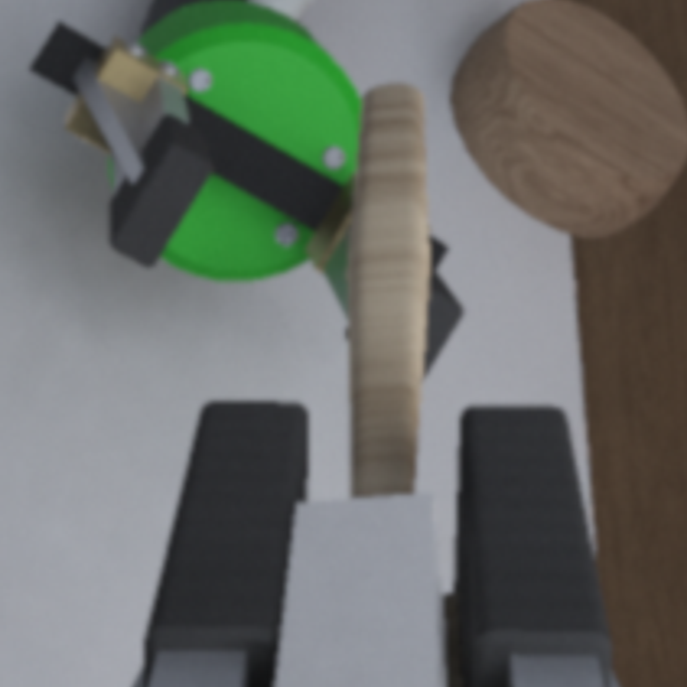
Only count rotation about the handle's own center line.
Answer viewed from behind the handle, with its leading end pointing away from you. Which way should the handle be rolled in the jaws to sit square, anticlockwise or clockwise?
Clockwise
